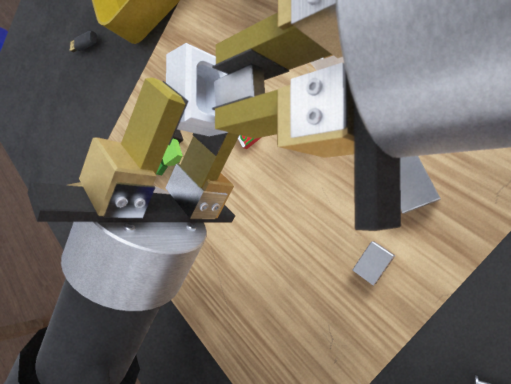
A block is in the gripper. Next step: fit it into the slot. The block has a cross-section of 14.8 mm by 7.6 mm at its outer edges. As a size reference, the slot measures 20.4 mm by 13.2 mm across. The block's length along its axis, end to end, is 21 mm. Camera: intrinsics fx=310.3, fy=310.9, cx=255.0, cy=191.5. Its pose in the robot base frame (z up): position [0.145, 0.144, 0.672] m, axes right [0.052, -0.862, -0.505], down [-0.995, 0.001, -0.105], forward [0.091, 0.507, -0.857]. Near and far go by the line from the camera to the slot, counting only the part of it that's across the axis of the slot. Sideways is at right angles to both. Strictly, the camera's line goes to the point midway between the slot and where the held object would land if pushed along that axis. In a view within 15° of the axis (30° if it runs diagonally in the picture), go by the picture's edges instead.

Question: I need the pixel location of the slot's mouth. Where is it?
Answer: (210, 89)

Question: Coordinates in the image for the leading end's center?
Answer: (221, 99)

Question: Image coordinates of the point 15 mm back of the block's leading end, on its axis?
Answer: (246, 89)

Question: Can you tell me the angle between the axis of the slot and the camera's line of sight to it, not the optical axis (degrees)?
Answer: 44

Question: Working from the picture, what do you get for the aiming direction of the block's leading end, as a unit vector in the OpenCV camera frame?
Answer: [-0.74, 0.06, 0.67]

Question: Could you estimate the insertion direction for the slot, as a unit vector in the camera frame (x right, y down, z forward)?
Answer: [-0.74, 0.02, 0.67]

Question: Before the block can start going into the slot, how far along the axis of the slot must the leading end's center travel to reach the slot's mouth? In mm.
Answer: 5 mm

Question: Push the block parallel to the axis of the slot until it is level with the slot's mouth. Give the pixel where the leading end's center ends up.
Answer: (213, 102)

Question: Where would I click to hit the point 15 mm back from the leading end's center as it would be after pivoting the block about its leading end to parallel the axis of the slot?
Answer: (246, 91)

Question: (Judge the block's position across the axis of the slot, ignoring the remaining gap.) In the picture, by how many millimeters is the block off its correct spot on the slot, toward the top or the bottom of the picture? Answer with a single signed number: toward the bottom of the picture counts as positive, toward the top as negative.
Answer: +5 mm

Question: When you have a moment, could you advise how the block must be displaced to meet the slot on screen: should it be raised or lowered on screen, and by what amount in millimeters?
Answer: Raised, 5 mm

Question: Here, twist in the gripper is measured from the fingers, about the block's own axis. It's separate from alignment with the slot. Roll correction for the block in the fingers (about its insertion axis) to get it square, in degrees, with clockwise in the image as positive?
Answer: 4°

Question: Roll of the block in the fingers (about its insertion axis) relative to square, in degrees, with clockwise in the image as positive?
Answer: -4°

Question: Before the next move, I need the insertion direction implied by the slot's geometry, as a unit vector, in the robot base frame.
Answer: [0.00, 0.98, -0.20]

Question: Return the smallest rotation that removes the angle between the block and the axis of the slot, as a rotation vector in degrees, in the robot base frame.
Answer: [0, 0, -2]

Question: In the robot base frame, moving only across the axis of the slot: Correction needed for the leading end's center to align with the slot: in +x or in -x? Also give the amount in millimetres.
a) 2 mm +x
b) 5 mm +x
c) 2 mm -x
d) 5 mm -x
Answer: b

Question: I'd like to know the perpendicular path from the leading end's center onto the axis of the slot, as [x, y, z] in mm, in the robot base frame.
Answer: [4.9, 0.4, 1.9]

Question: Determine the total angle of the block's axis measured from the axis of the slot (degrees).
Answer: 2
